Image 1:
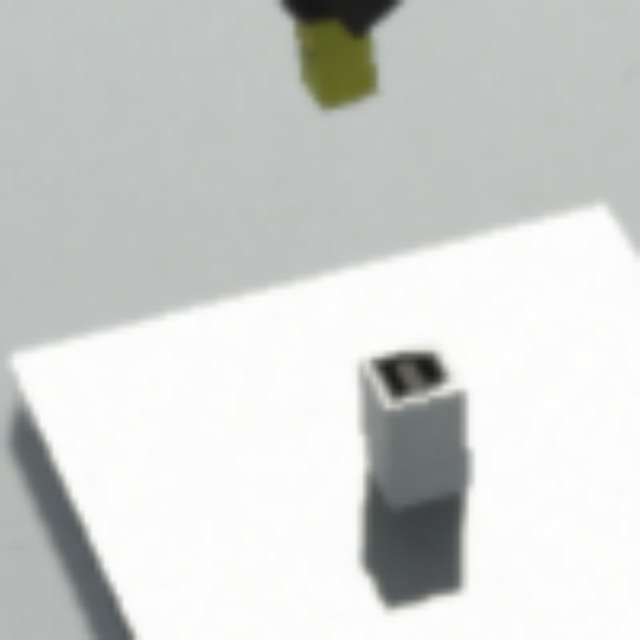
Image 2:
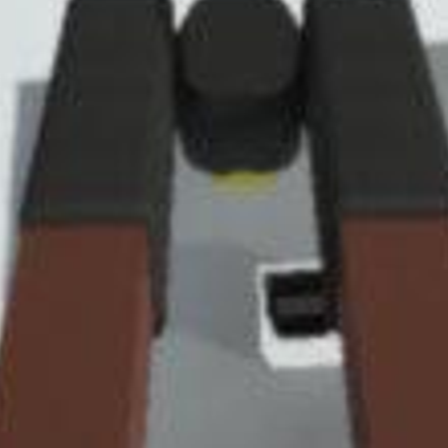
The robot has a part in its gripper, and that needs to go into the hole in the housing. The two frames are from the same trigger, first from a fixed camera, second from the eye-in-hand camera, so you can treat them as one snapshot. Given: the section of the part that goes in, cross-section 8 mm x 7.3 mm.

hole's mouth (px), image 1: (411, 372)
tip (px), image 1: (342, 90)
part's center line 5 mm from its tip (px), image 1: (337, 52)
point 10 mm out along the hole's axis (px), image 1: (407, 309)
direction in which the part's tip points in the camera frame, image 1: [0.06, 0.88, 0.48]
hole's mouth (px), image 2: (300, 303)
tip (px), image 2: (241, 155)
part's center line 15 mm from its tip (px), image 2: (240, 103)
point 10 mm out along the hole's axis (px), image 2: (290, 288)
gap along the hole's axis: 44.9 mm
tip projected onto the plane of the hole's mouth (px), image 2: (294, 253)
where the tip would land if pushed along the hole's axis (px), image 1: (362, 387)

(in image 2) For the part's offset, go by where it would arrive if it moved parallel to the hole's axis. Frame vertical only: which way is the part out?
Toward the top

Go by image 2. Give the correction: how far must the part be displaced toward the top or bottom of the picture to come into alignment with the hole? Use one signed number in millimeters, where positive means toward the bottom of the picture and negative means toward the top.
+6.5 mm

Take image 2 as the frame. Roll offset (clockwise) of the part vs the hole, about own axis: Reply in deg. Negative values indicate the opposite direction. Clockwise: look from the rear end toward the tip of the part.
1

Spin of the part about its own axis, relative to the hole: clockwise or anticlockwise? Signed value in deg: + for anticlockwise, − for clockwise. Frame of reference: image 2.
-1

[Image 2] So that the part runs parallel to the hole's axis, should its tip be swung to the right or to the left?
right

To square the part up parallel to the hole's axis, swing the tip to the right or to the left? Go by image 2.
right

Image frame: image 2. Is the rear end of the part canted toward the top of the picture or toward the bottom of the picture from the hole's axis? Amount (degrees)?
up, 1°
